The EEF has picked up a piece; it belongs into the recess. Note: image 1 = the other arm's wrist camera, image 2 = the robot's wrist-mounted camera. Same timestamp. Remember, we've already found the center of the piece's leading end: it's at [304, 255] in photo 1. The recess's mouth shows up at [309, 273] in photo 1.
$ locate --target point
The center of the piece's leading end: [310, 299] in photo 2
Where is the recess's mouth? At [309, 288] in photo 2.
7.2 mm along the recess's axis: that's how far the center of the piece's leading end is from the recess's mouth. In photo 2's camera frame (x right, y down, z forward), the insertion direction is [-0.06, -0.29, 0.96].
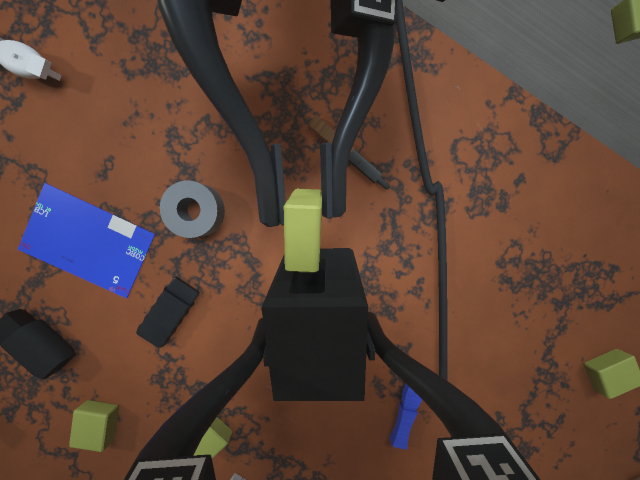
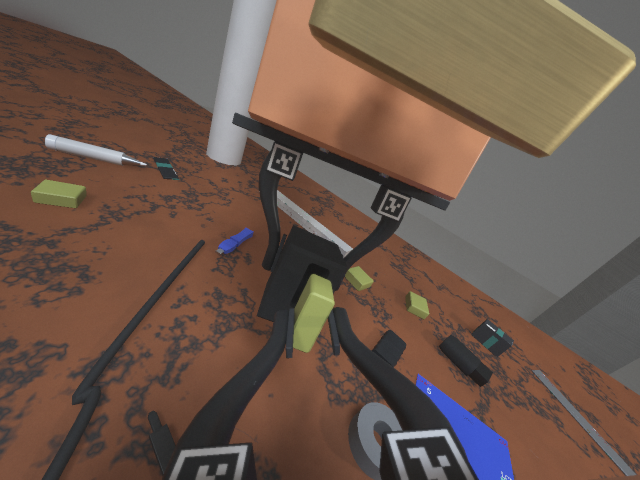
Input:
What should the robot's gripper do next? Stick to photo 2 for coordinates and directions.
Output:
Swing the piece's rear end 2° to the right and 4° away from the viewer, pivoting on its leading end. Move the piece 3.2 mm toward the viewer. Then guide it straight in.
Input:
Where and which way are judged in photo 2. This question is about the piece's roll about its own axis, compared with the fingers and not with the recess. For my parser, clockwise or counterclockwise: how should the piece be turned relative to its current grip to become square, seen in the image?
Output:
counterclockwise
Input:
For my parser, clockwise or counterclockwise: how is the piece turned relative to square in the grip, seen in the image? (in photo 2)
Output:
clockwise
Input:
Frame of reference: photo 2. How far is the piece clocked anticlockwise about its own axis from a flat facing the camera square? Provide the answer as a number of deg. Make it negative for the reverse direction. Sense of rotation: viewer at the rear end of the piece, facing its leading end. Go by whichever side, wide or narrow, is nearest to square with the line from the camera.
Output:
-23
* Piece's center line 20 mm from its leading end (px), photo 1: [305, 208]
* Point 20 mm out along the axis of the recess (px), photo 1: [306, 227]
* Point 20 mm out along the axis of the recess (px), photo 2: [310, 307]
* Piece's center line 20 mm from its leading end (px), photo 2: [310, 318]
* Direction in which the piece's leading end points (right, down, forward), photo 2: [-0.02, -0.22, 0.98]
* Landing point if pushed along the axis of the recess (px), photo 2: [310, 293]
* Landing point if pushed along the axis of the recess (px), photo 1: [305, 270]
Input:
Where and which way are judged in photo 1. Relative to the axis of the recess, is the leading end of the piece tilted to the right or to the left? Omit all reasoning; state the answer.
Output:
Left
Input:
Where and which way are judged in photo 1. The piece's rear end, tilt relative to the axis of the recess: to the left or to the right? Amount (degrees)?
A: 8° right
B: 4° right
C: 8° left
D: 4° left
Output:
B
